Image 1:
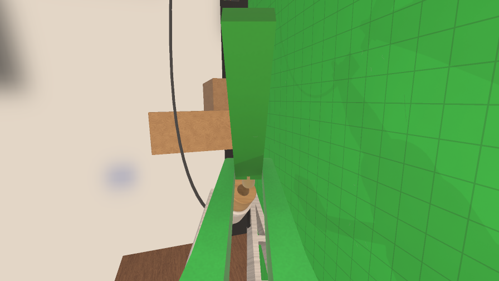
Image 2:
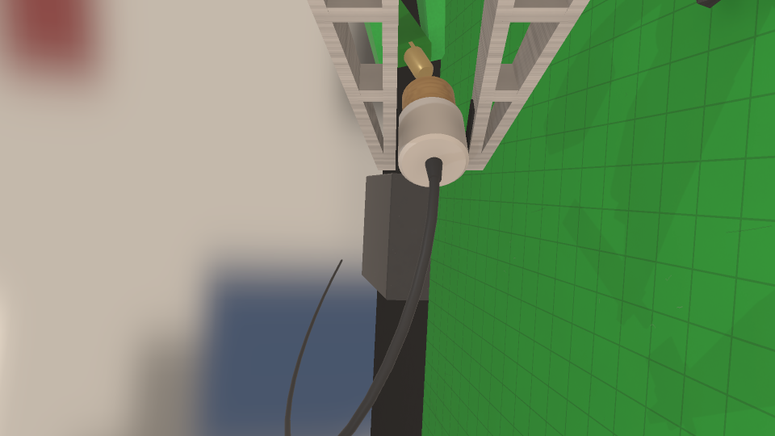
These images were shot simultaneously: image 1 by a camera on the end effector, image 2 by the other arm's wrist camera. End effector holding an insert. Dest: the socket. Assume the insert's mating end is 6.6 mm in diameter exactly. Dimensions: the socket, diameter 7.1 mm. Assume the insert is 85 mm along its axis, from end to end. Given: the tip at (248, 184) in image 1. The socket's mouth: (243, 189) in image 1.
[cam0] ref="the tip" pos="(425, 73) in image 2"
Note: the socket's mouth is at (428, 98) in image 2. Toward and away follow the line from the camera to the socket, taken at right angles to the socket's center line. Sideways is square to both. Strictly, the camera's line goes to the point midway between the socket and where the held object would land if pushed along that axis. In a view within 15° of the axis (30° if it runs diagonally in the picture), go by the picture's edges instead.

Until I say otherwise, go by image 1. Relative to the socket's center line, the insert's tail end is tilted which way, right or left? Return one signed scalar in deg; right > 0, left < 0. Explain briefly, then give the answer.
Tip at (248, 184)
50 mm back along its center line: (248, 118)
If it were straight, that would be at (290, 120)
The difference has a component of 35.4 px left
At about 2.81 px/mm, that's 35.4 / 2.81 = 12.6 mm
Its tail end leans asin(12.6 / 50) = 15° that way, so its tip points right
Answer: -15
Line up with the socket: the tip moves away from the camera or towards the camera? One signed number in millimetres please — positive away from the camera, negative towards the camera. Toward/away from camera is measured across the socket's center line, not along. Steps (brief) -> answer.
Image 1: tip at (248, 184), socket at (243, 189)
Image 2: tip at (425, 73), socket at (428, 98)
Let g be the gap along the axis, d the offset away from image 1's camera, and s the offset to the right in image 1
s ≈ 0.6 mm
In image 1 it looks 4.0 mm out along the axis: 0.52 g + 0.86 d = 4.0
In image 2 it looks 7.4 mm out along the axis: 0.57 g - 0.74 d + 0.35 s = 7.4
Solving: g = 10.4 mm, d = -1.7 mm
Answer: 1.7
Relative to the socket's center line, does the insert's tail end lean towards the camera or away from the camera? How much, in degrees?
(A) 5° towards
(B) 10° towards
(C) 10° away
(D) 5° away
B
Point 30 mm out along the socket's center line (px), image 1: (261, 161)
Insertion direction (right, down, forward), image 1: [-0.30, 0.59, 0.75]
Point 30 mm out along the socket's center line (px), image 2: (423, 46)
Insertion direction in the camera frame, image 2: [0.00, 0.73, -0.69]
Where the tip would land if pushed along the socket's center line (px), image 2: (427, 93)
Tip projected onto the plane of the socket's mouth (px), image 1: (242, 192)
